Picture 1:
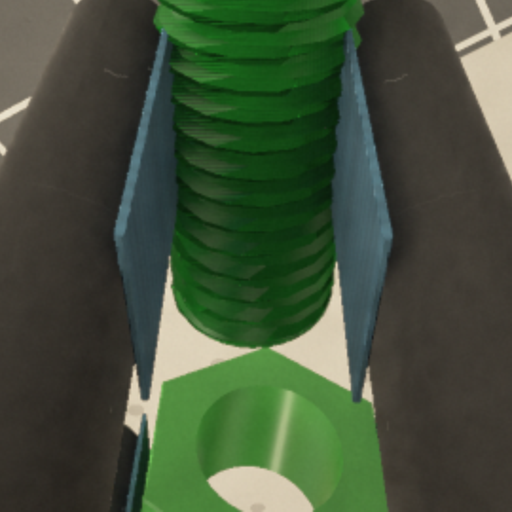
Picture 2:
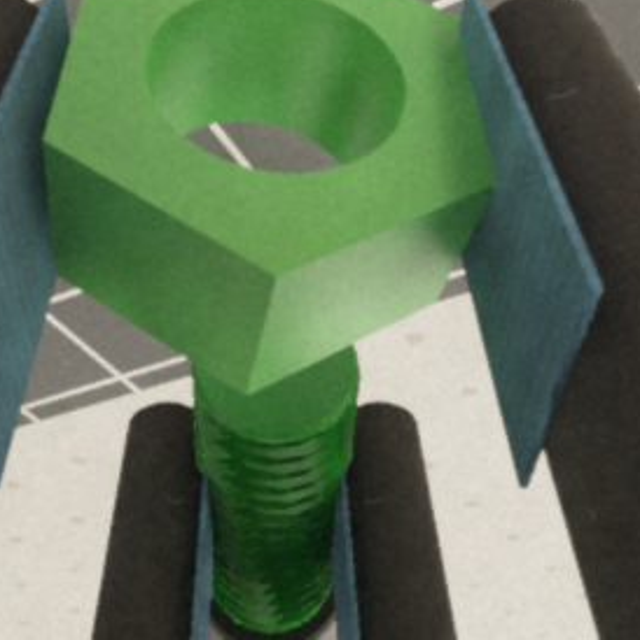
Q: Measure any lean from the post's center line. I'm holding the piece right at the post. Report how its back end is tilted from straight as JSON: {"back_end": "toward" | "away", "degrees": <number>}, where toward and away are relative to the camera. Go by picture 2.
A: {"back_end": "toward", "degrees": 9}

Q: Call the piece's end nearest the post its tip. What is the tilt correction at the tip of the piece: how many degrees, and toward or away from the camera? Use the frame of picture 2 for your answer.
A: 9° toward the camera

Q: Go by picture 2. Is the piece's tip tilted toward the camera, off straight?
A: No.

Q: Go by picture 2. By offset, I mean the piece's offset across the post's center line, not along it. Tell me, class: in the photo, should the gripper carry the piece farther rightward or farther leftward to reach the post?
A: It should carry it farther rightward.

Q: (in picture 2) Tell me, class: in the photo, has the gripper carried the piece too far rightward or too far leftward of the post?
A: It has carried it too far leftward.

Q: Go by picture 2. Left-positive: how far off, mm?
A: 2.6 mm

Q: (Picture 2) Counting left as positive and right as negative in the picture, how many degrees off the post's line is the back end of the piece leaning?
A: -7°

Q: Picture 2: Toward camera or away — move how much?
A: 3.1 mm away from the camera.

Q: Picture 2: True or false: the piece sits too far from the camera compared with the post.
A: False
